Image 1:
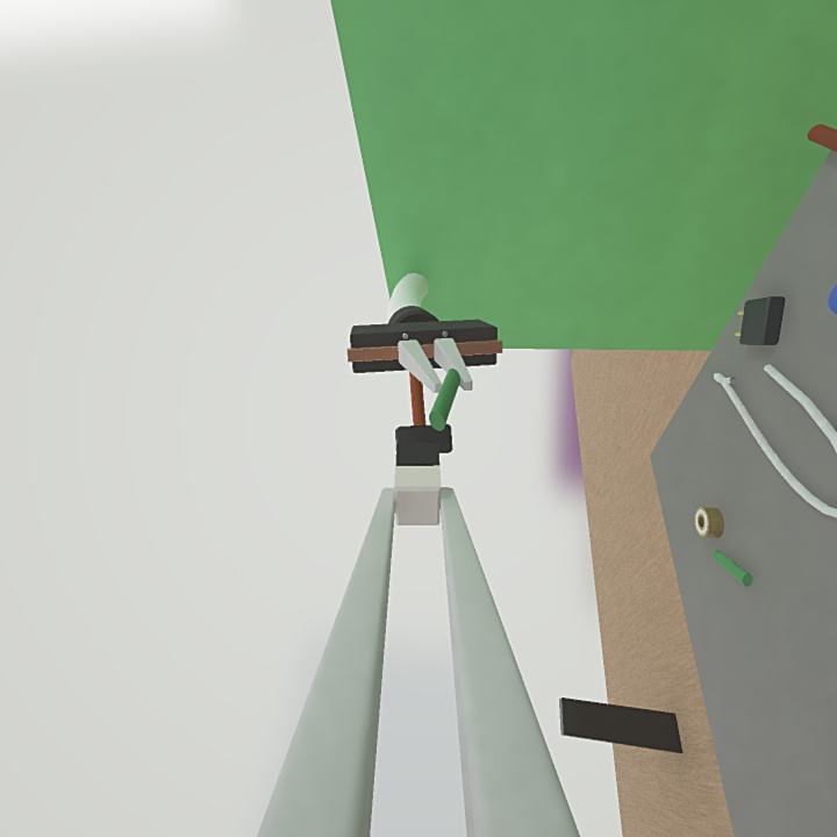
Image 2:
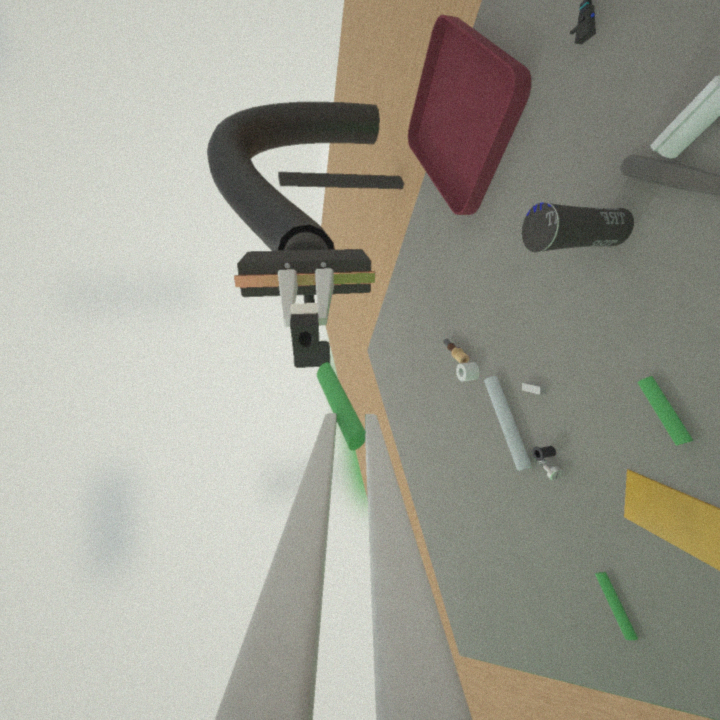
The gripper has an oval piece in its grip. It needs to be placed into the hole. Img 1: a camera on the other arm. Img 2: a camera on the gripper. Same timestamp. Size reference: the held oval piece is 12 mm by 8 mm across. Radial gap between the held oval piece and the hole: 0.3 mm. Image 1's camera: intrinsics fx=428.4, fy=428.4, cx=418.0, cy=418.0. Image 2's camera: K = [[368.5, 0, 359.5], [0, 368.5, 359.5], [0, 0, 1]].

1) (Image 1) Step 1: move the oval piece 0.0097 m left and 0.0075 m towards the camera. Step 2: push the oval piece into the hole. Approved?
No. Tilt the oval piece's back end 14° left and 4° towards the camera, pivoting on its leading end. Roll it 22° counterclockwise, as seen from its back end. Then make that move, and guide it straight in.
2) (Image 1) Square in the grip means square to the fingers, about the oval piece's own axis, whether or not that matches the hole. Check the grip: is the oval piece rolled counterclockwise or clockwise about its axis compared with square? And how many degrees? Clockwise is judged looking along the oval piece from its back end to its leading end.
Clockwise, 21°
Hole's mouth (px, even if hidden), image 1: [417, 461]
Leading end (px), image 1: [436, 421]
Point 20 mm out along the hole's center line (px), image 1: [417, 432]
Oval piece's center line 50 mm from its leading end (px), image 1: [453, 378]
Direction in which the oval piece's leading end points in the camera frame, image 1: [-0.24, 0.52, -0.82]
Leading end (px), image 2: [324, 371]
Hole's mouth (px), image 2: [305, 339]
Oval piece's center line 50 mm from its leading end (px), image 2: [356, 438]
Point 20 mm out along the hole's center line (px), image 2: [305, 360]
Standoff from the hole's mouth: 0.0387 m
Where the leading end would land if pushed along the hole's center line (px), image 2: [321, 329]
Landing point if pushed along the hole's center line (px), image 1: [440, 473]
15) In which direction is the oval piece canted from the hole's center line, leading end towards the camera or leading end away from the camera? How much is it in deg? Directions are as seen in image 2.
Away, 4°
